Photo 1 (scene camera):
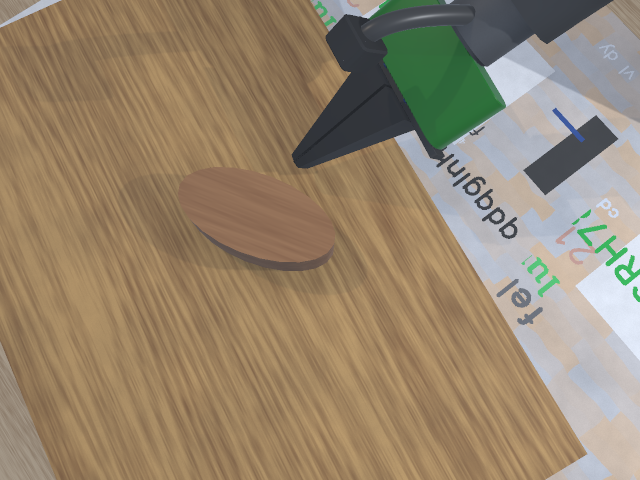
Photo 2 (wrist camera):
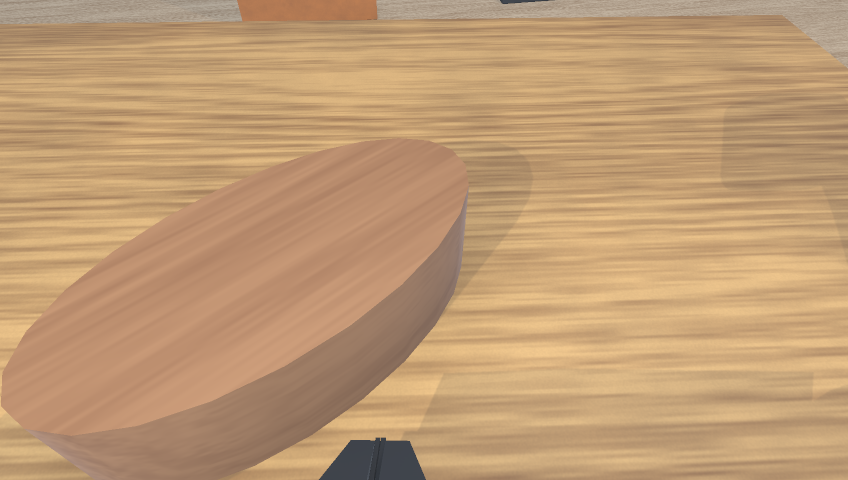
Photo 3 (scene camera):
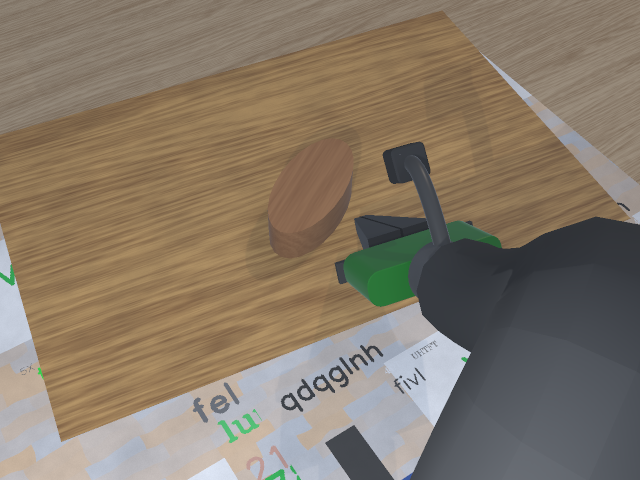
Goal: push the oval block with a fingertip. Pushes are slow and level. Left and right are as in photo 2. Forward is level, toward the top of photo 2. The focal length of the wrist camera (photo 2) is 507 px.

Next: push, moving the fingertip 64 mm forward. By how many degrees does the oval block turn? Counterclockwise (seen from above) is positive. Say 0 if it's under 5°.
22
